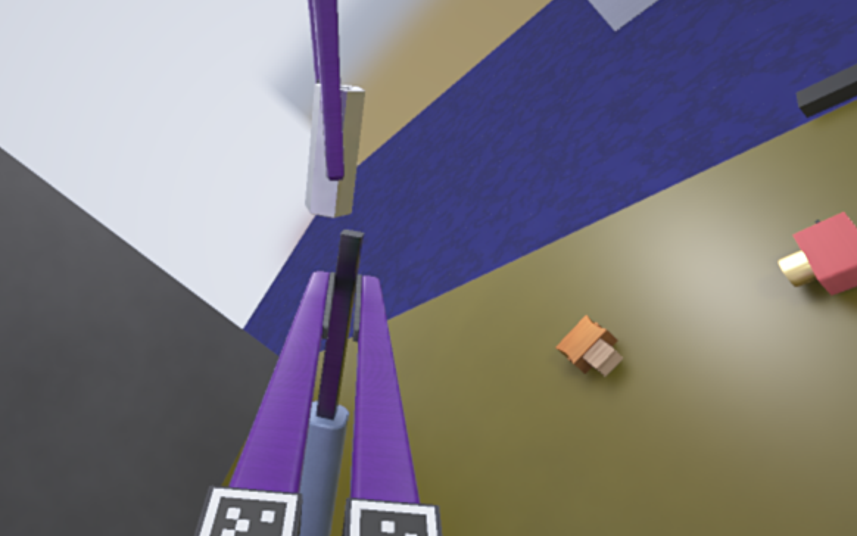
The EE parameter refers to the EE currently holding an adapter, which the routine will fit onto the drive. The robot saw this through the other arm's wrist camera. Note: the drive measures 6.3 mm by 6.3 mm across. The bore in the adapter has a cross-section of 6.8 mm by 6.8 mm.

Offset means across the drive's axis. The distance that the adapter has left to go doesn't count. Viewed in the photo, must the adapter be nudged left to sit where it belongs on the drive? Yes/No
No
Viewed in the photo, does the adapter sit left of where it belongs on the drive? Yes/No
Yes
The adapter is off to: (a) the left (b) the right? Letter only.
a
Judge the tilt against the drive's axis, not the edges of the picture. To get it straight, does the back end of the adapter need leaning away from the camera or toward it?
Away from the camera
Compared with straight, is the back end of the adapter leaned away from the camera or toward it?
Toward the camera
